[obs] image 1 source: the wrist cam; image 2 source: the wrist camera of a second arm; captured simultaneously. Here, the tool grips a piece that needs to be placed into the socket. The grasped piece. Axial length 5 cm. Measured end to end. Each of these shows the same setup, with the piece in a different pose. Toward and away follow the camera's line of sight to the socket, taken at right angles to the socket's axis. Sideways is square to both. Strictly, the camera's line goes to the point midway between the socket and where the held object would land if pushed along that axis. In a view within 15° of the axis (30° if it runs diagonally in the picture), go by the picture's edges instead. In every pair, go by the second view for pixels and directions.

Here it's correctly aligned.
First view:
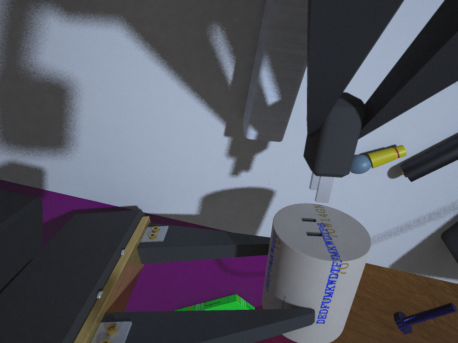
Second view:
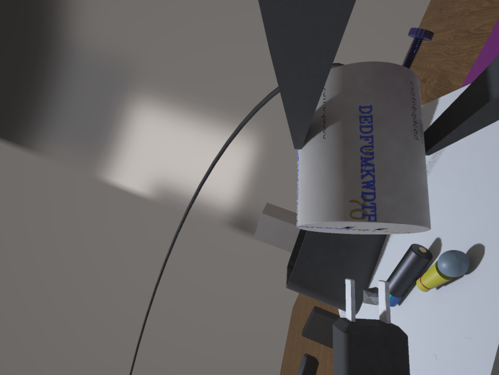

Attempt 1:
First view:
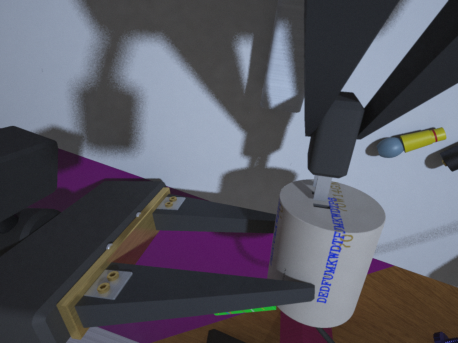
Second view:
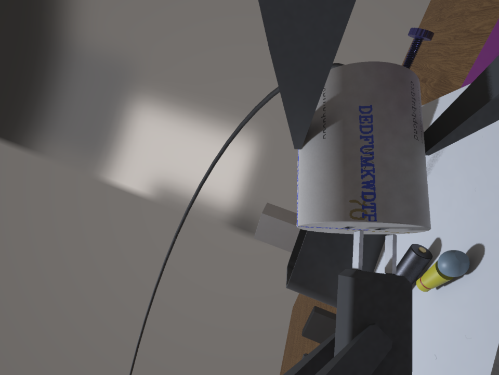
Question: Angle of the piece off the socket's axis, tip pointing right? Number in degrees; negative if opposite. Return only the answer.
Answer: 3.6
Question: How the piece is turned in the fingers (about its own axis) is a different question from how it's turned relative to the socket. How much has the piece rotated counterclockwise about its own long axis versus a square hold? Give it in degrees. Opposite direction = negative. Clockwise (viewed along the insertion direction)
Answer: -11.3
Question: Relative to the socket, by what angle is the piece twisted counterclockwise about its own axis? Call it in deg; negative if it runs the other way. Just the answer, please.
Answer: -1.3
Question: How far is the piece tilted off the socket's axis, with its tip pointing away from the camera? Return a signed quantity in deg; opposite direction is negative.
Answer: 1.6
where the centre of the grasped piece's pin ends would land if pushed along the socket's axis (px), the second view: (374, 228)
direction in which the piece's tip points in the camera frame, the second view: [0.12, -0.97, 0.22]
